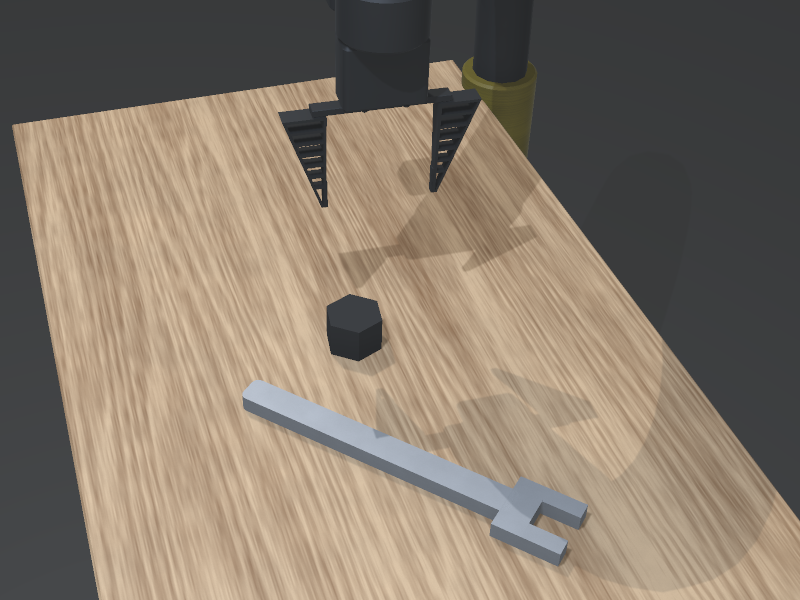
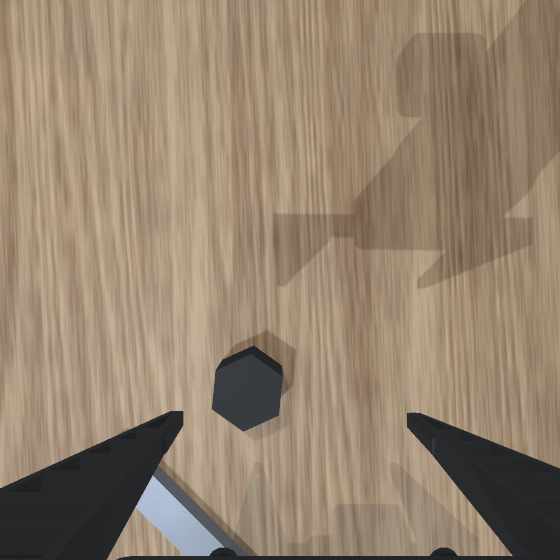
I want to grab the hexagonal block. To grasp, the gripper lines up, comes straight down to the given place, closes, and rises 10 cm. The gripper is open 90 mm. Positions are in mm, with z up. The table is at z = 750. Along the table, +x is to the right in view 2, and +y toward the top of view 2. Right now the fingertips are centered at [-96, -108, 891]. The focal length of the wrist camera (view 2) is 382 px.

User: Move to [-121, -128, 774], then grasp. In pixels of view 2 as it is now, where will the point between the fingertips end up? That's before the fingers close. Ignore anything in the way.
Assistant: [250, 387]

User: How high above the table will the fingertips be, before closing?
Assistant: 24 mm

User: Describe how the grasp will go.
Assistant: It's held firmly, and lifts cleanly.
